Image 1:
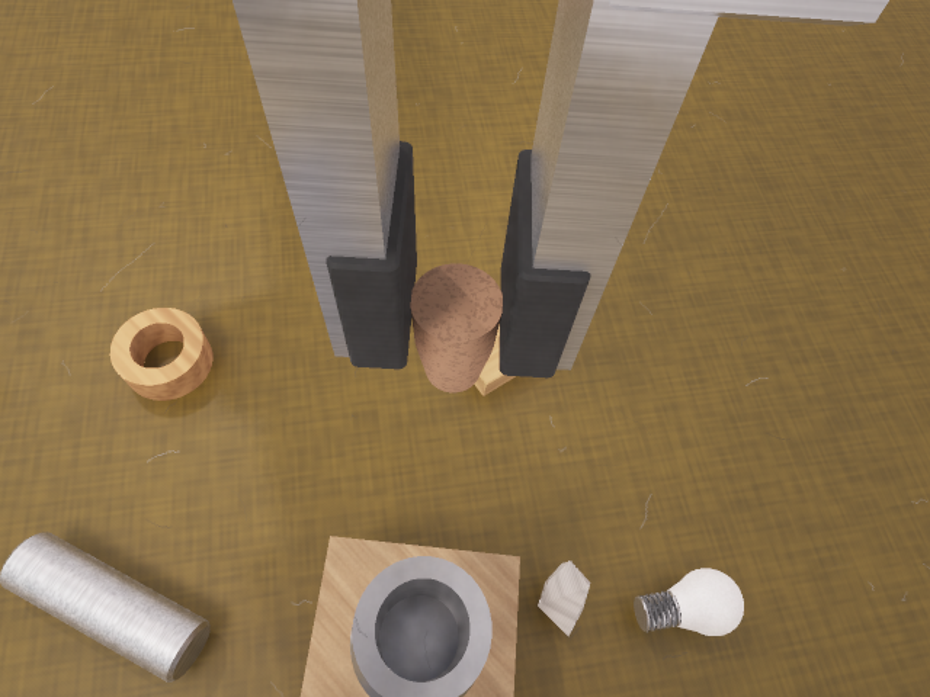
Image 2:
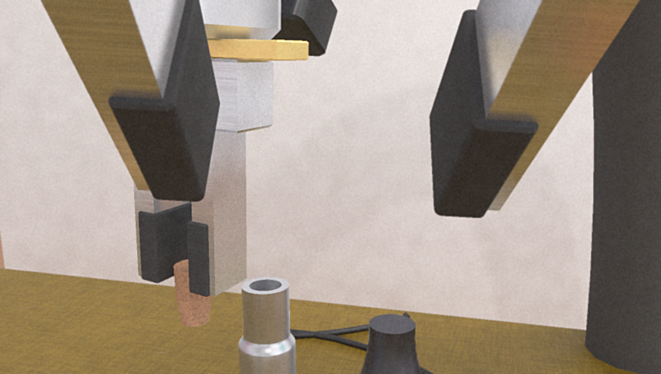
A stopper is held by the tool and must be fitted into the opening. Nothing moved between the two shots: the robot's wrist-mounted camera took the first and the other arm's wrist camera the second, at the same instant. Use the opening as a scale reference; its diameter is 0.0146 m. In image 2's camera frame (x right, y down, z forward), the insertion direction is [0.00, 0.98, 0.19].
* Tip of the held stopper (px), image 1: (453, 367)
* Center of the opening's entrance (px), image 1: (422, 628)
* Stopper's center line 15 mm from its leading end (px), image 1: (455, 325)
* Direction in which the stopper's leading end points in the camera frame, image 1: [-0.04, 0.48, 0.87]
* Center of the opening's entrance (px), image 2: (265, 285)
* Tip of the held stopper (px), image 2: (195, 320)
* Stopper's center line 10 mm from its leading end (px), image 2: (194, 296)
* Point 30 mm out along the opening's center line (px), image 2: (263, 220)
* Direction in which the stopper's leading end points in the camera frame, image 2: [-0.03, 0.97, 0.23]
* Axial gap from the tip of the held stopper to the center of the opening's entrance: 0 mm
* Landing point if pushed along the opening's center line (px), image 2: (195, 321)
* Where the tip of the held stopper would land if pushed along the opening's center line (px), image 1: (452, 368)

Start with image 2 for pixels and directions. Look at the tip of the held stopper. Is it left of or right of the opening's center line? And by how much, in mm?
29 mm left

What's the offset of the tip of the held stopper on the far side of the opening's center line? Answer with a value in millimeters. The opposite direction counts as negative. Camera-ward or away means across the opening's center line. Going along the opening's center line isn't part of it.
-34

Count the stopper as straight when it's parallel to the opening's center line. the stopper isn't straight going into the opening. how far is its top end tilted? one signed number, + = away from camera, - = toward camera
-2°

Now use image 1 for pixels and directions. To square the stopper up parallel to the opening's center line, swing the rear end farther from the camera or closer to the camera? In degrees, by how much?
1° closer
